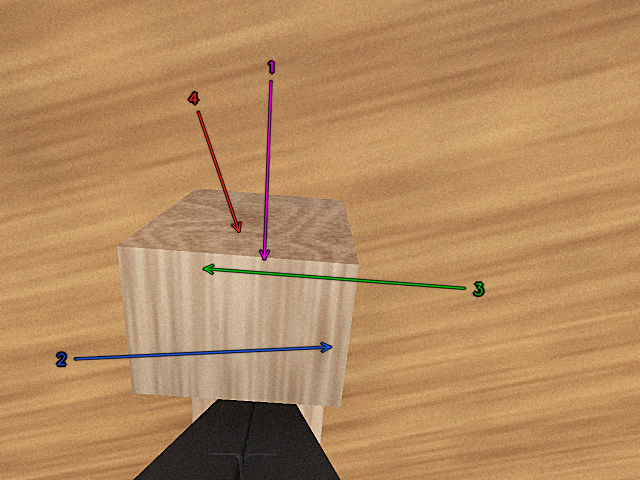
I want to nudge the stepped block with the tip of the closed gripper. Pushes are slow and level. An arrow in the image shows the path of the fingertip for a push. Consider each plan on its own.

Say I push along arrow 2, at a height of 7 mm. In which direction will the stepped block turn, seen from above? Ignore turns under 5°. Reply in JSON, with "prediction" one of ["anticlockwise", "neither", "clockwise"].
{"prediction": "anticlockwise"}

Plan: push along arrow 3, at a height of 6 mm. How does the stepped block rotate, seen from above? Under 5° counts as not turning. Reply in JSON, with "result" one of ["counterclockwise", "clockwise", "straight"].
{"result": "counterclockwise"}
